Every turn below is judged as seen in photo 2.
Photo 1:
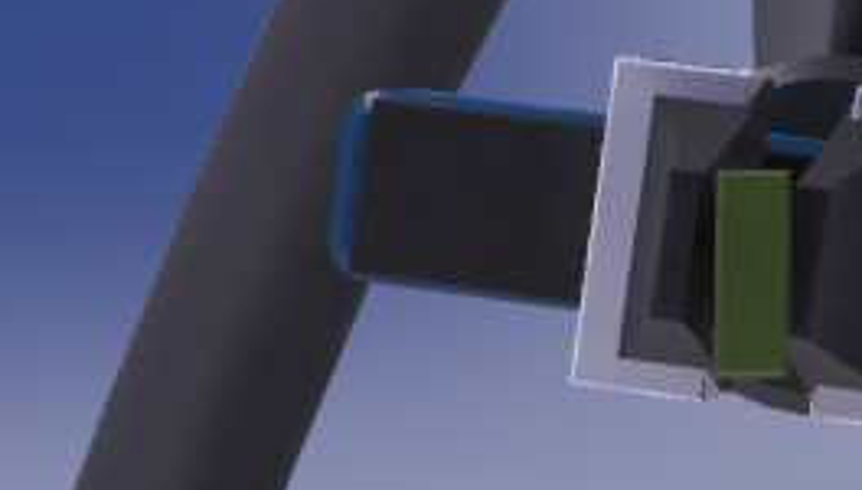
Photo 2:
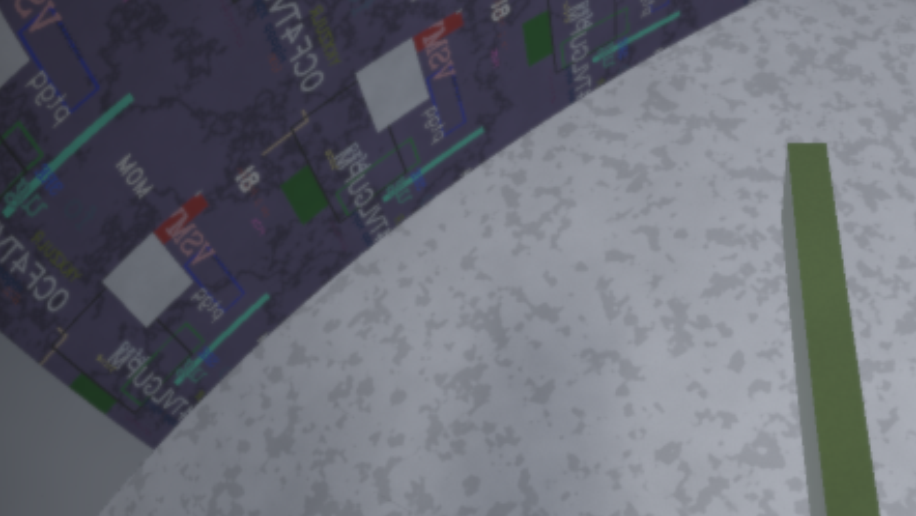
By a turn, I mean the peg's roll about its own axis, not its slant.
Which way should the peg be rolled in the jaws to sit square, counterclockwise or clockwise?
counterclockwise
